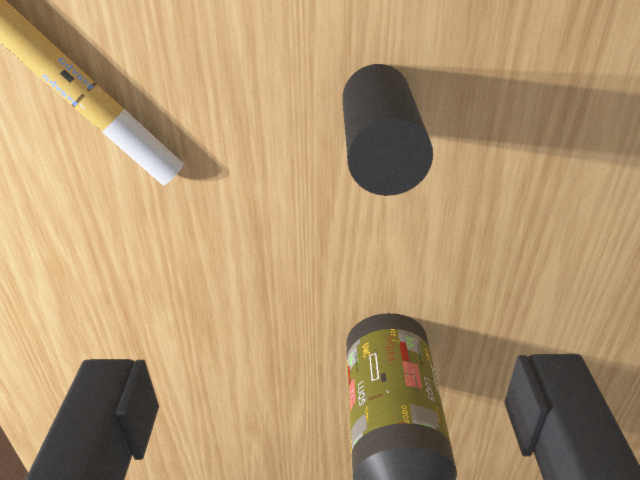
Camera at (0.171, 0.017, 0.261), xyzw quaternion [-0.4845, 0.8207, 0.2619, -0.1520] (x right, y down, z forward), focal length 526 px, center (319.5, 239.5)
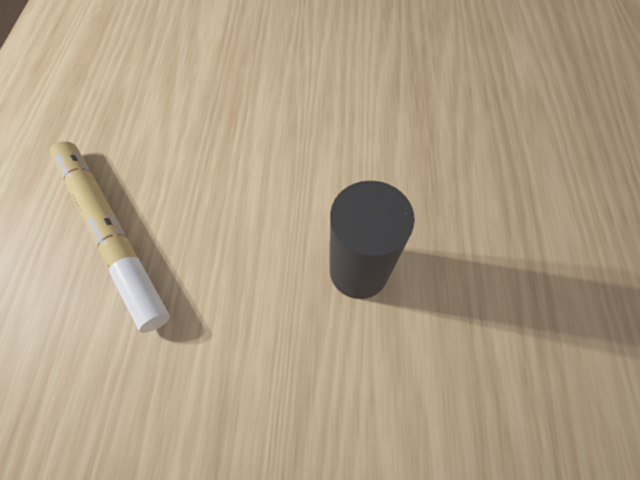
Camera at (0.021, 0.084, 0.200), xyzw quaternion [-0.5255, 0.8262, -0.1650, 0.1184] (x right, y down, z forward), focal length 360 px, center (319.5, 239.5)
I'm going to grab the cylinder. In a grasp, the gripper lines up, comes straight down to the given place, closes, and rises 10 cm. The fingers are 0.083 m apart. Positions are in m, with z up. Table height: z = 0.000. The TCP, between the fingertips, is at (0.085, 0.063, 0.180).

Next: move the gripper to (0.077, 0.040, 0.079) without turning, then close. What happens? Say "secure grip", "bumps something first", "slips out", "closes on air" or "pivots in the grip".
closes on air

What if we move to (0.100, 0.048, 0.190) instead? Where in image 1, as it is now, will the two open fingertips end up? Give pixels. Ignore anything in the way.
(147, 356) and (575, 351)

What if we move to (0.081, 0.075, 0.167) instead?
(140, 366) and (455, 362)

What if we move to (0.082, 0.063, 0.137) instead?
(196, 275) and (471, 271)

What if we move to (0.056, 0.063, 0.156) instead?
(236, 374) and (515, 371)

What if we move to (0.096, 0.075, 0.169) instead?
(94, 336) and (432, 332)

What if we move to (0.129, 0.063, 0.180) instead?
(2, 247) and (438, 241)
